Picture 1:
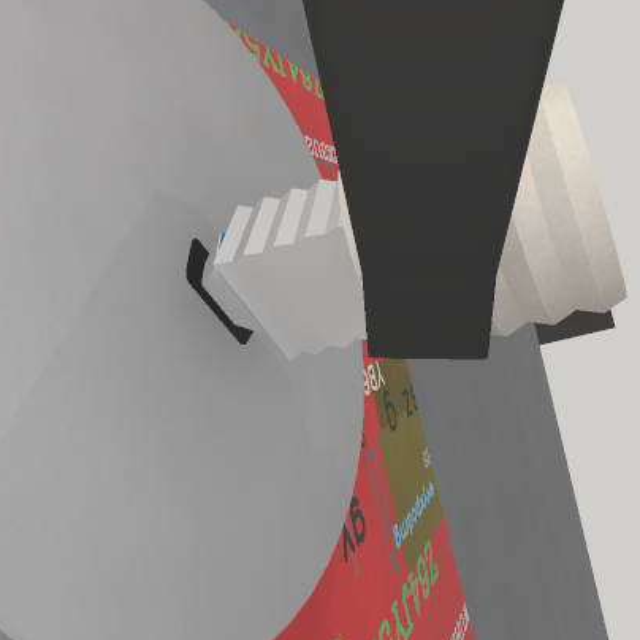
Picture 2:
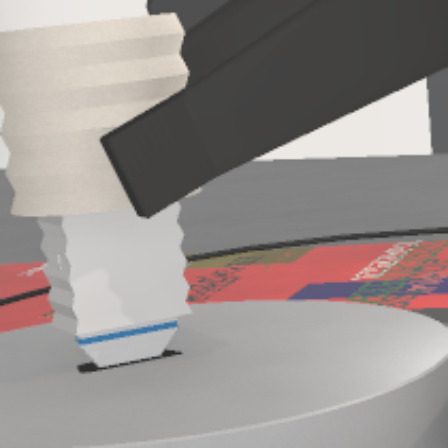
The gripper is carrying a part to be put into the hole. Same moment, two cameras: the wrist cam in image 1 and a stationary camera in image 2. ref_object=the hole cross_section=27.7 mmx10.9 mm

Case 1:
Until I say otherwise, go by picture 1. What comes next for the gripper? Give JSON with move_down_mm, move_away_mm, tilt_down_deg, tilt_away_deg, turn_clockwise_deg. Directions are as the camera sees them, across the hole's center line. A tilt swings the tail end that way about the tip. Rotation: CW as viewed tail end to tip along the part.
{"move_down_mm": 0.0, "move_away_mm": 0.0, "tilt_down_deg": 0, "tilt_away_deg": 0, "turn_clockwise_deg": 0}
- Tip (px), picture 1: [223, 295]
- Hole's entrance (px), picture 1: [222, 296]
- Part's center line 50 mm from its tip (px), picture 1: [435, 235]
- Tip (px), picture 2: [126, 359]
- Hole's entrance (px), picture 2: [126, 360]
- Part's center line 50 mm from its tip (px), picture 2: [101, 159]
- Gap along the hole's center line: 0.1 mm
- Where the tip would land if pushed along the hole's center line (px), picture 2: [126, 360]
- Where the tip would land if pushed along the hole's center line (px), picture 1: [222, 296]
